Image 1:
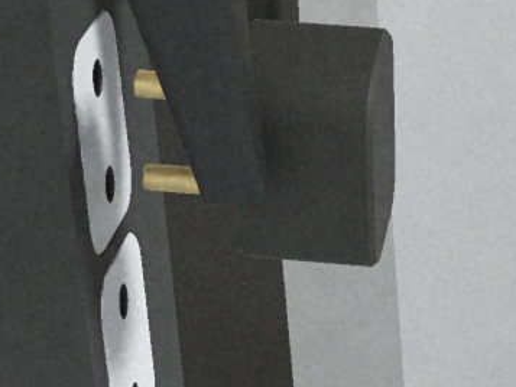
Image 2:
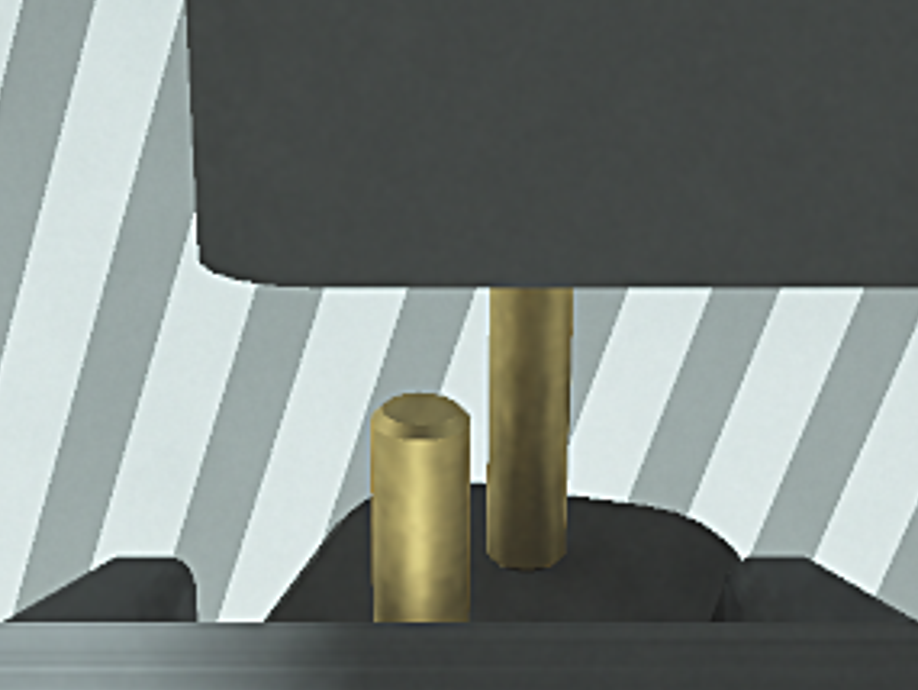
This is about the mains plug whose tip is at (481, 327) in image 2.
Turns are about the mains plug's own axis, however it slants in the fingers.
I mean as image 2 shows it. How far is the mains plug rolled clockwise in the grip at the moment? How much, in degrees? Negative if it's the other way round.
17
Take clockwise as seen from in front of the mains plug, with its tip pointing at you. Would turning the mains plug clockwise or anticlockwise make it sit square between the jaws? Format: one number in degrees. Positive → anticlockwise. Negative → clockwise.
17
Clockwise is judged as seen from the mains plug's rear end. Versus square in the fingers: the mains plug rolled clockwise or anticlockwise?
anticlockwise
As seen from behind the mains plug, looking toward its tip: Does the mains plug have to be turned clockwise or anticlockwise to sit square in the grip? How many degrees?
17° clockwise
